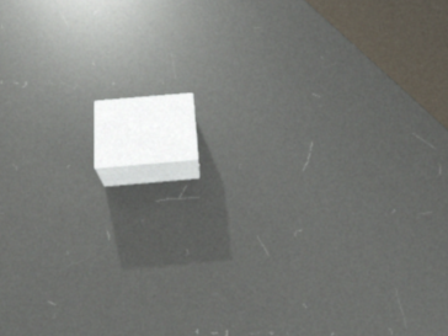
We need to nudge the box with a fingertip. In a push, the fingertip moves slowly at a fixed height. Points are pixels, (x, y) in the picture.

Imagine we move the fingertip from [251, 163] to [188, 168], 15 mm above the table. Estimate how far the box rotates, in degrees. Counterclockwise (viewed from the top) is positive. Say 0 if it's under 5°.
-17
